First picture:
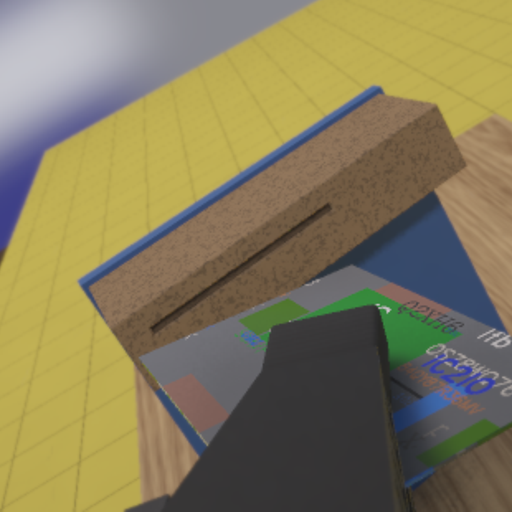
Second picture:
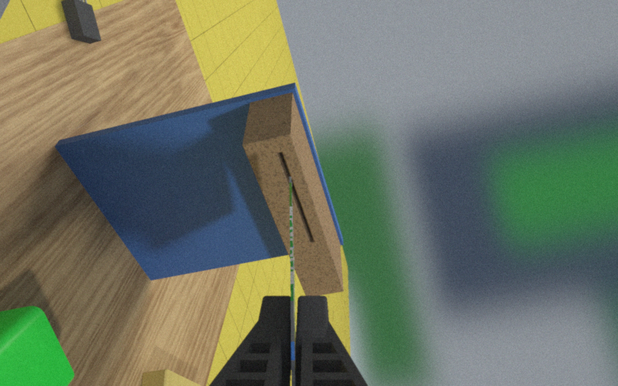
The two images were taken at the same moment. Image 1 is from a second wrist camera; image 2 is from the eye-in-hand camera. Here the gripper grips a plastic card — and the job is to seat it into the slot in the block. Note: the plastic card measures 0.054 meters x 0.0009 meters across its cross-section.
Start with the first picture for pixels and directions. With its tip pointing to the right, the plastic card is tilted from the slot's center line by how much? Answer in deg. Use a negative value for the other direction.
-2
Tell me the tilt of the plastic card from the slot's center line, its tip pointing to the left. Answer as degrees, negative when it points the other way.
+2
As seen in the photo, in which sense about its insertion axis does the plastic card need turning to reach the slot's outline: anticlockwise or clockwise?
anticlockwise
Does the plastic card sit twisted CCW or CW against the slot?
It sits twisted 15° CW.
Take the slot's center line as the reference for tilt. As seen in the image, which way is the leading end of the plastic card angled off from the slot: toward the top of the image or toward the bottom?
bottom
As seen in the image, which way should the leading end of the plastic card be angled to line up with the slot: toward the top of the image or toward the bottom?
top
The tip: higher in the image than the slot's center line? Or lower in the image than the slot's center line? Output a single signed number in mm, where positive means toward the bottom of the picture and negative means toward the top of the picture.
+3.3
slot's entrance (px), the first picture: x=245, y=266
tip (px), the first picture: x=251, y=309
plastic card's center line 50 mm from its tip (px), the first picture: x=347, y=378
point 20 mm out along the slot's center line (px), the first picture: x=270, y=288
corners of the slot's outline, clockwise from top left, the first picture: x=151, y=327, x=328, y=204, x=332, y=210, x=156, y=334
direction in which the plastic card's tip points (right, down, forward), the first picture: [-0.46, -0.06, 0.89]
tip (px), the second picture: x=292, y=226
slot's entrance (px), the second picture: x=297, y=201
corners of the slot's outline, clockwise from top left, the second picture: x=277, y=154, x=282, y=153, x=314, y=241, x=310, y=242
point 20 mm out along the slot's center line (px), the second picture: x=296, y=231
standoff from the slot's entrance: 23.7 mm
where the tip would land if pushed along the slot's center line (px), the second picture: x=293, y=189
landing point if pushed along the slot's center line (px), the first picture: x=222, y=282
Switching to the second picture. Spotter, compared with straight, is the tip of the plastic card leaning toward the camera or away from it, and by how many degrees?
Toward the camera, 3°
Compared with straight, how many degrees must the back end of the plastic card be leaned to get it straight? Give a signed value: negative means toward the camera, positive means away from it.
-3°
